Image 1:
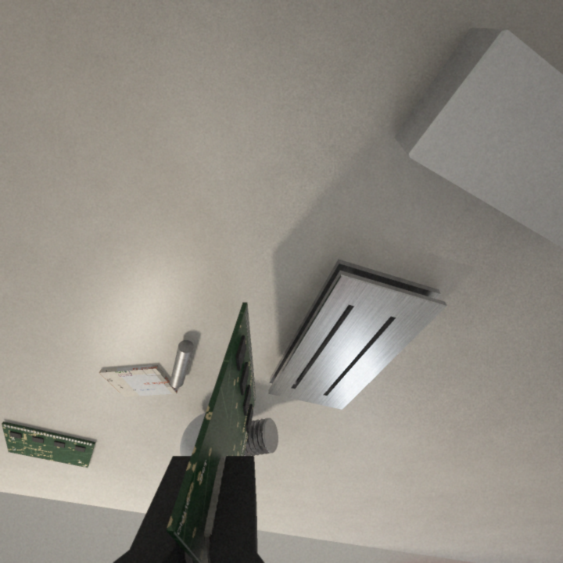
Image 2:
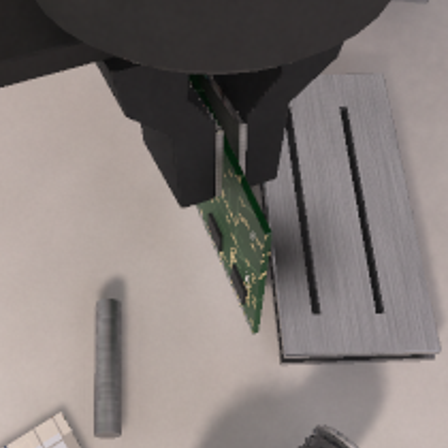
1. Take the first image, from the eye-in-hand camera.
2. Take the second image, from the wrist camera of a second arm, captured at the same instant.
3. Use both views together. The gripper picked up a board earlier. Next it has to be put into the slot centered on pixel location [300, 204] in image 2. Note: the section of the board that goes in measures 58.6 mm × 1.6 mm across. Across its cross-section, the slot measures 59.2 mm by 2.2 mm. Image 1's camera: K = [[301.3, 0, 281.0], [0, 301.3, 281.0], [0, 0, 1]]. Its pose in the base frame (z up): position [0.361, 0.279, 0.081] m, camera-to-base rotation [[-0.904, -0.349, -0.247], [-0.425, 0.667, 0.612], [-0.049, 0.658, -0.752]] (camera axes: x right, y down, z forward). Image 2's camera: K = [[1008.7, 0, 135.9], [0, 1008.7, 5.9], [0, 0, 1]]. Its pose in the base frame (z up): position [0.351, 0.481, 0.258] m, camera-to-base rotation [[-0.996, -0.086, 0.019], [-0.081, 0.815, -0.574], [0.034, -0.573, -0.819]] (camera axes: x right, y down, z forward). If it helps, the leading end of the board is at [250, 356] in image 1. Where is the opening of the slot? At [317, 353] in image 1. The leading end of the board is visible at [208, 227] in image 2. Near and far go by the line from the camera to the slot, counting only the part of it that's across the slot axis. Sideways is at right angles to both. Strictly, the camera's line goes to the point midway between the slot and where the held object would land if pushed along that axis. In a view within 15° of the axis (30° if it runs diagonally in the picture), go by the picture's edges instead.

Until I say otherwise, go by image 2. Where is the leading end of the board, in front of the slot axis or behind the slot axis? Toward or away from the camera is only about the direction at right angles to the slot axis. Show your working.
Image 2: leading end at [208, 227], slot at [300, 204]
Image 1: leading end at [250, 356], slot at [317, 353]
Let g be the gap along the axis, d the offset away from image 2's camera, and s the offset to the right in image 2
s ≈ -20.9 mm
In image 2 it looks -15.0 mm out along the axis: 0.44 g + 0.89 d + 0.08 s = -15.0
In image 1 it looks 0.5 mm out along the axis: 0.81 g - 0.4 d + 0.42 s = 0.5
Solving: g = 3.3 mm, d = -16.6 mm
So: In front
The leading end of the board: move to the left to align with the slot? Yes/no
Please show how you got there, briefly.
Leading end at [208, 227], slot at [300, 204]
Gap along the axis ≈ 3.5 mm
Pushed straight in, it lands at [207, 233]
Its miss has a component of 80.4 px to the left
Scale that way ≈ 3.85 px/mm
Offset = 80.4 / 3.85 = 20.9 mm
So: No
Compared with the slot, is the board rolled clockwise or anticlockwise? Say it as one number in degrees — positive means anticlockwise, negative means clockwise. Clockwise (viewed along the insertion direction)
+18
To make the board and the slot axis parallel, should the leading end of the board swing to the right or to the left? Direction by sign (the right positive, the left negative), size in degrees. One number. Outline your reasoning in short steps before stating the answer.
Leading end at [208, 227]
50 mm back along its center line: [209, 135]
If it were straight, that would be at [229, 137]
The difference has a component of 19.7 px to the left
At about 4.61 px/mm, that's 19.7 / 4.61 = 4.3 mm
Its rear end leans asin(4.3 / 50) = 5° that way, so its leading end points to the right
So: -5
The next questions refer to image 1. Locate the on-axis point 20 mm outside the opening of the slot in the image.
[320, 400]
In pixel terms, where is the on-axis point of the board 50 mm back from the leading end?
[211, 508]
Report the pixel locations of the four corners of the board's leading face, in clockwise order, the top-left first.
[243, 303], [247, 304], [256, 395], [252, 394]
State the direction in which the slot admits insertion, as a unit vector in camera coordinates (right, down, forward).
[0.05, -0.66, 0.75]
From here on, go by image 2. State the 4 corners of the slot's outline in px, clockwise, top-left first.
[283, 108], [290, 108], [320, 313], [312, 313]
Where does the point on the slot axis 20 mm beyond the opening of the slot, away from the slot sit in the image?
[314, 171]
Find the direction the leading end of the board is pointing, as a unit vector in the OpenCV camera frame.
[0.05, 0.58, 0.81]
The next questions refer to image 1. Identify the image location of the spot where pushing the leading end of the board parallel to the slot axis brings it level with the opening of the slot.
[251, 349]
